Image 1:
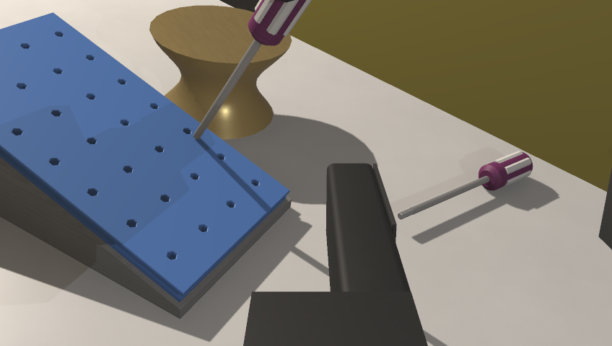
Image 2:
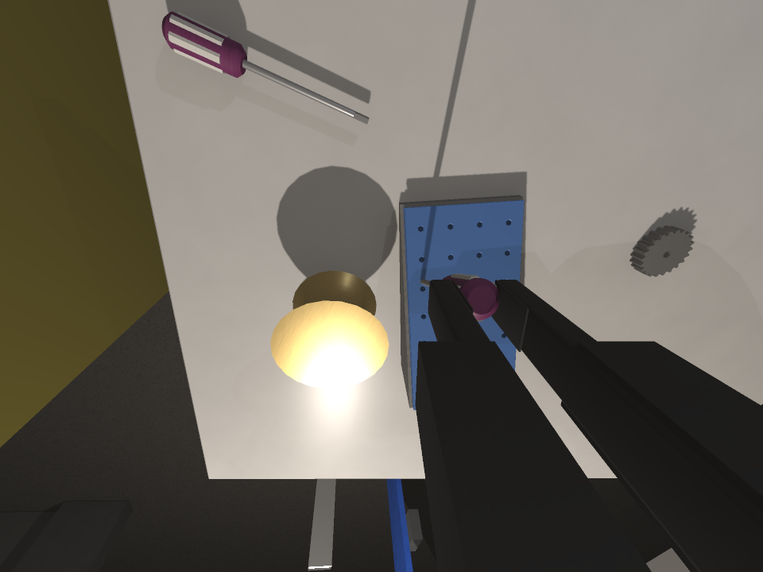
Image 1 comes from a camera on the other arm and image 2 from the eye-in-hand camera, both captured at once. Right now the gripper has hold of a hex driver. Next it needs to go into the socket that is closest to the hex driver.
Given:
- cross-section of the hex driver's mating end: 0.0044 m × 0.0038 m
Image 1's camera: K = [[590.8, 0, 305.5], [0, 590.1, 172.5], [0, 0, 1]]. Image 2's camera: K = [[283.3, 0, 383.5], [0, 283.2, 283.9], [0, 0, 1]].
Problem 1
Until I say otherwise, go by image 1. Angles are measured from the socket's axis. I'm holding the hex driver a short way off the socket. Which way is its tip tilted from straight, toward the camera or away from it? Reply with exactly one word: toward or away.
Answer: away
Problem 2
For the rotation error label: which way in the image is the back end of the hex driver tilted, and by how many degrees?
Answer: Right, 9°
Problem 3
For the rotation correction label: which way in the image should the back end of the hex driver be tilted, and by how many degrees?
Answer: Left, 9°
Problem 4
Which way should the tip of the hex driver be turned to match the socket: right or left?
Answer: Right
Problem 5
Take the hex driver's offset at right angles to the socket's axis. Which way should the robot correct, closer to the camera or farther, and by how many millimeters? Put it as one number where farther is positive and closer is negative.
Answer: +2.6 mm
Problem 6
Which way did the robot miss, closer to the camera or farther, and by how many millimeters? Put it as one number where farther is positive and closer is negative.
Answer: -2.6 mm
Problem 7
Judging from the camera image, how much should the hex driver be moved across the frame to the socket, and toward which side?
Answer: 5.8 mm toward the left
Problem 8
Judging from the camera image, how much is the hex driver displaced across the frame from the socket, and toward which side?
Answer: 5.8 mm toward the right
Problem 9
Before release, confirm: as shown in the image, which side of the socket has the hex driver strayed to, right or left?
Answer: Right
